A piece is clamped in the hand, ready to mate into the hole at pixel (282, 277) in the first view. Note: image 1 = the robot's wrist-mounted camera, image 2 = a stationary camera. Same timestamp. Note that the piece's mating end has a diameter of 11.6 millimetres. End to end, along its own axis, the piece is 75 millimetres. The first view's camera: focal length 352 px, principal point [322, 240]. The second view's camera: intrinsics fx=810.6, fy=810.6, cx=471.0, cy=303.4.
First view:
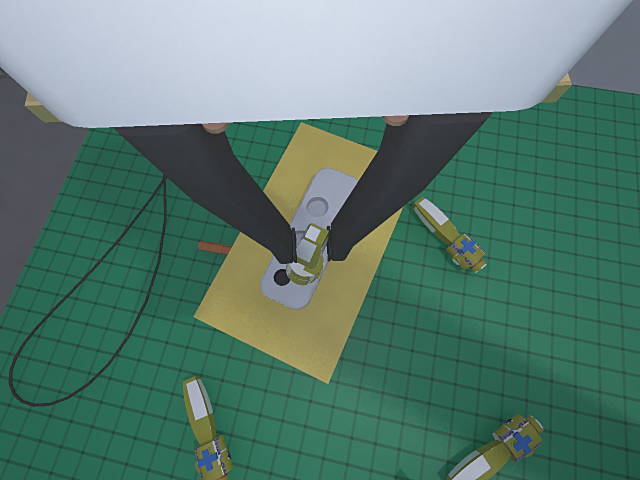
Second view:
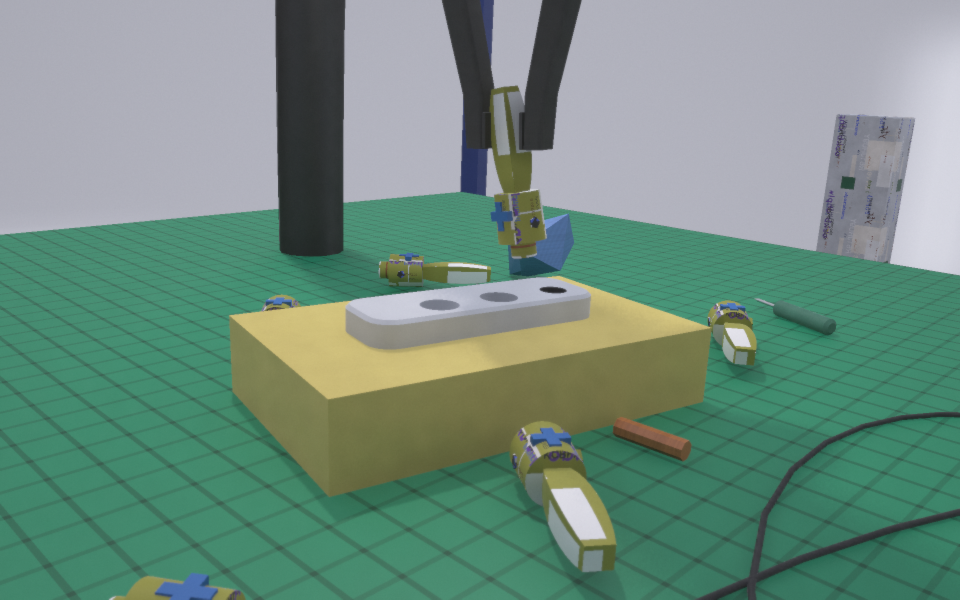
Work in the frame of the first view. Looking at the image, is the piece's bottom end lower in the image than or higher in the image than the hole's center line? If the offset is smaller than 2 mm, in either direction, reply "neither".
neither

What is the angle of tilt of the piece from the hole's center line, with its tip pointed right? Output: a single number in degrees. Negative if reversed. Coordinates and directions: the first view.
-10

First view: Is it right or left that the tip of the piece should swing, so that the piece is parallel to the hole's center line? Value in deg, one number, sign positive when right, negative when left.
10
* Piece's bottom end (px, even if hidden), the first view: [301, 271]
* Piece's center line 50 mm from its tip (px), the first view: [310, 249]
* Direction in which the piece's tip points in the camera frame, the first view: [-0.15, 0.32, 0.94]
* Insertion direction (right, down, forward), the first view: [0.03, 0.30, 0.95]
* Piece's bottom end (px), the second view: [524, 256]
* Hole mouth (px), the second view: [553, 290]
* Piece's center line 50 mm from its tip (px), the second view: [511, 145]
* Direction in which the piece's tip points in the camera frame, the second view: [0.13, 0.97, 0.19]
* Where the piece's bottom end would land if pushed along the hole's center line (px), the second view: [522, 285]
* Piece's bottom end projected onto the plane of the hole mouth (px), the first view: [303, 275]

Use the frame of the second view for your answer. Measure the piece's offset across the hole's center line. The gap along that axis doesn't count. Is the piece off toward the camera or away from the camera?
away from the camera

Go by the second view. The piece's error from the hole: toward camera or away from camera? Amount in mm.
Away from camera, 6 mm.

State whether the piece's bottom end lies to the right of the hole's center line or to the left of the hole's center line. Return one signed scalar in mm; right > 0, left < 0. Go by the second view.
-14
